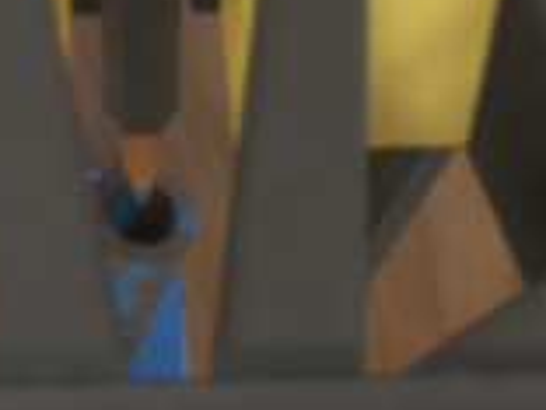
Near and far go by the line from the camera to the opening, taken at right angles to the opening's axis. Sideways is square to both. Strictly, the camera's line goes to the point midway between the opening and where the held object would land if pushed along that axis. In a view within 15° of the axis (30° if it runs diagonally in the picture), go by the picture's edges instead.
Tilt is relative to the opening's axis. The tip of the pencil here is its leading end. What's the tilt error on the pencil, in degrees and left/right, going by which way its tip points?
14° right

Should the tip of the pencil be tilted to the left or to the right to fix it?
The tip should be tilted to the left.

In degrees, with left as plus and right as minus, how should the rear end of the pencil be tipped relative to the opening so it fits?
-14°
